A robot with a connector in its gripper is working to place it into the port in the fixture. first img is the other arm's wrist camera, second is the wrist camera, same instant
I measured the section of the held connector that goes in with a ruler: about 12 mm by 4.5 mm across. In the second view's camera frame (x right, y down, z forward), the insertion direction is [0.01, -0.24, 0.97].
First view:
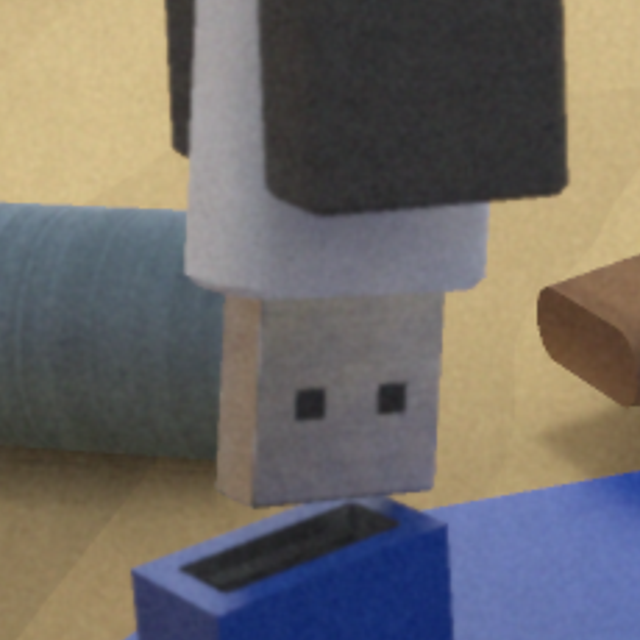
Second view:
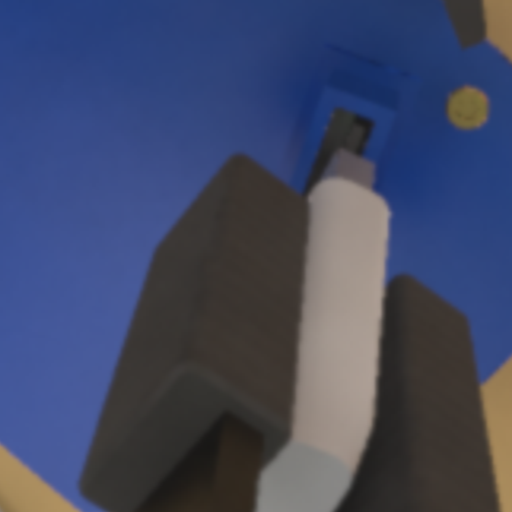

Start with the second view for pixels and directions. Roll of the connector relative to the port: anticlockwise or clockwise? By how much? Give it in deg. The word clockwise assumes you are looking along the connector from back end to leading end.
clockwise, 7 degrees
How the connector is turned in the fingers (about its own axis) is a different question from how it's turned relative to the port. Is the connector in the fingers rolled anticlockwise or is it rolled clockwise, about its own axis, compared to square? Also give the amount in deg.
anticlockwise, 12 degrees
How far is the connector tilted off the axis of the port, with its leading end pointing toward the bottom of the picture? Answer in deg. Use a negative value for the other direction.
-12
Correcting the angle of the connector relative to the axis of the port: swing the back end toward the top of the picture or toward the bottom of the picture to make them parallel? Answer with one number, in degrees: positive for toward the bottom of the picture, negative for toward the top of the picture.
-12
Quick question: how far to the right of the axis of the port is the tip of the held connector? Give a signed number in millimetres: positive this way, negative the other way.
-0.3
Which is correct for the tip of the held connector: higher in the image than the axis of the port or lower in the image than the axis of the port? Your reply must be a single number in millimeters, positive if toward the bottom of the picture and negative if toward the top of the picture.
3.4
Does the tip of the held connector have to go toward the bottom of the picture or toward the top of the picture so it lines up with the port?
up
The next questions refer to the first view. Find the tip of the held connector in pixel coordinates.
[326, 491]
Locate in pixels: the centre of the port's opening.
[291, 545]
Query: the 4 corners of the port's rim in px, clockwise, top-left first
[174, 568], [352, 500], [404, 524], [225, 595]
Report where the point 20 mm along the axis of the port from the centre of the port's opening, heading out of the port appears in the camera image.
[265, 206]
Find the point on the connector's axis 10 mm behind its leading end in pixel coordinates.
[335, 319]
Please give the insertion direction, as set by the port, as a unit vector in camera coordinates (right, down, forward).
[0.03, 0.96, 0.29]
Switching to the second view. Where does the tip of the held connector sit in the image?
[332, 198]
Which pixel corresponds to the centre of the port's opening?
[336, 164]
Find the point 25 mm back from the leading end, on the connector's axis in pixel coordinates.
[312, 317]
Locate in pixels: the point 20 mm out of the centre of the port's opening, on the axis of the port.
[321, 211]
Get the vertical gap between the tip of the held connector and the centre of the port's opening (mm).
1.9 mm
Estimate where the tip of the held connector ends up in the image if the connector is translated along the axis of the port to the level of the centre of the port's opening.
[334, 193]
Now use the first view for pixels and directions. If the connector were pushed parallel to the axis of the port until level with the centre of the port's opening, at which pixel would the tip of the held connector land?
[328, 522]
